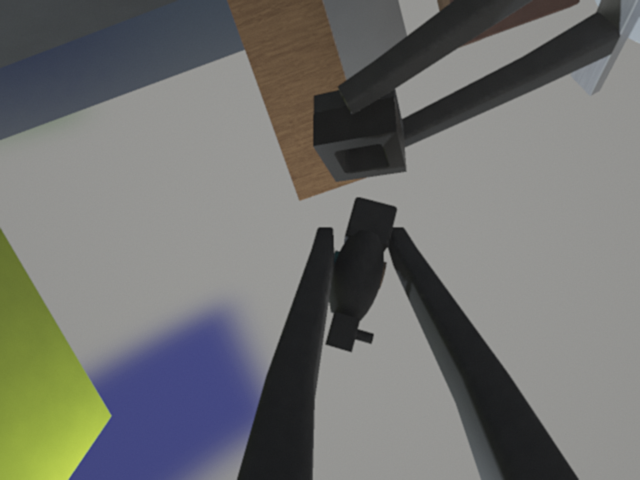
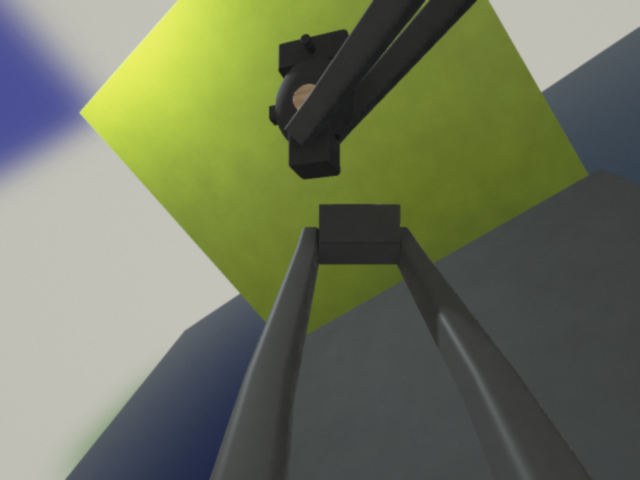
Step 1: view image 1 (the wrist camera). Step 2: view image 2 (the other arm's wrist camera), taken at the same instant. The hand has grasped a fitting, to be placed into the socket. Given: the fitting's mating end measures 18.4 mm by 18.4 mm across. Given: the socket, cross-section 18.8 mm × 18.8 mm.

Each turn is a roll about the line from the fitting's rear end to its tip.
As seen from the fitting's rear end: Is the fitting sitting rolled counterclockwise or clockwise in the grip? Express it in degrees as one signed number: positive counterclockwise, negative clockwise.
1
